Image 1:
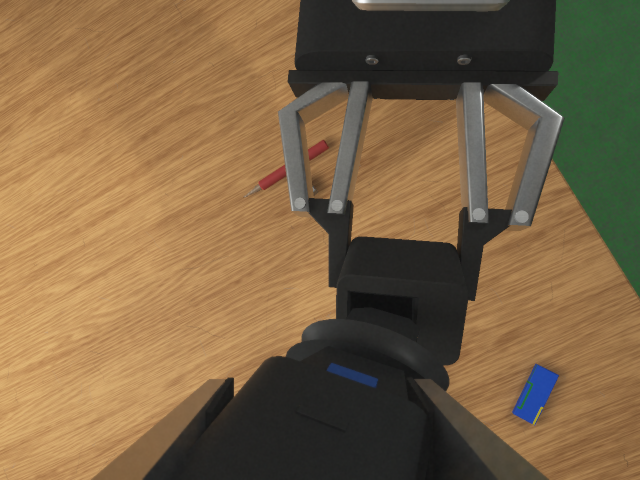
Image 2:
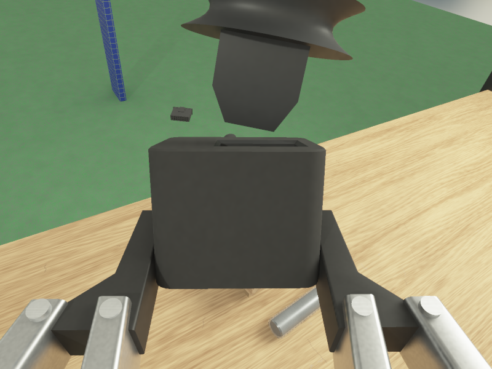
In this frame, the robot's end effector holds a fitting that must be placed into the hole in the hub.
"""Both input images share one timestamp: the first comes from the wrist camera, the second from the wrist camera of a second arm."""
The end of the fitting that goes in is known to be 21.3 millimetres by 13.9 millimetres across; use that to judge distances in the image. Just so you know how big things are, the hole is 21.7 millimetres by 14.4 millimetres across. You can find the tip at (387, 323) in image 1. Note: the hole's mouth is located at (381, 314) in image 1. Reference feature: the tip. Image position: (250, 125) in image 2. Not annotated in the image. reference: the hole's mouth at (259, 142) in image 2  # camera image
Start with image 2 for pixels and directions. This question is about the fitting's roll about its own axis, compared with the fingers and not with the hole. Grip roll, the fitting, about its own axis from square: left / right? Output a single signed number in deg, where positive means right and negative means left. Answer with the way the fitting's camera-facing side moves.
-7

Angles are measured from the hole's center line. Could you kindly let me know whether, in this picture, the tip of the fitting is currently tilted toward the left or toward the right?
The tip is tilted toward the left.

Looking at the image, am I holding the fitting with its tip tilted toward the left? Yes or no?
Yes

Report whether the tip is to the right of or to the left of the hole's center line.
left

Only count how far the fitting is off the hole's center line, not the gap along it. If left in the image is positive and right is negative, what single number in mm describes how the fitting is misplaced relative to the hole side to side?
+2 mm

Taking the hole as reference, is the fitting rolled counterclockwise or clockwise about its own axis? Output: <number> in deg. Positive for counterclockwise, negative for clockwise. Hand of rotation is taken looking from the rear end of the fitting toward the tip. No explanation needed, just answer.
-6

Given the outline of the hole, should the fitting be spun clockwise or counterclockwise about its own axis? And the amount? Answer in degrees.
counterclockwise, 6°

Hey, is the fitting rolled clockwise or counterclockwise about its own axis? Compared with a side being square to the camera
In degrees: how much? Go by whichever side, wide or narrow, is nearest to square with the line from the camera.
clockwise, 3°

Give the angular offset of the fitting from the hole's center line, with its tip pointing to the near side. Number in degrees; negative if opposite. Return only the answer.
-1
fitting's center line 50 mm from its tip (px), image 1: (338, 431)
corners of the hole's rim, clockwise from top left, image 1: (350, 293), (415, 299), (412, 336), (349, 329)
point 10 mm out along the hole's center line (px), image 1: (379, 331)
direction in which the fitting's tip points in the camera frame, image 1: [0.37, -0.32, 0.87]
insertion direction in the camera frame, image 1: [0.19, -0.37, 0.91]
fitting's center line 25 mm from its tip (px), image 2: (269, 26)
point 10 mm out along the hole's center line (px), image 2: (259, 105)
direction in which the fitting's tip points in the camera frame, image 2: [-0.19, 0.95, 0.25]
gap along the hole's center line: 5 mm
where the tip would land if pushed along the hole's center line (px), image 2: (250, 142)
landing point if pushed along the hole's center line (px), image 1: (388, 316)
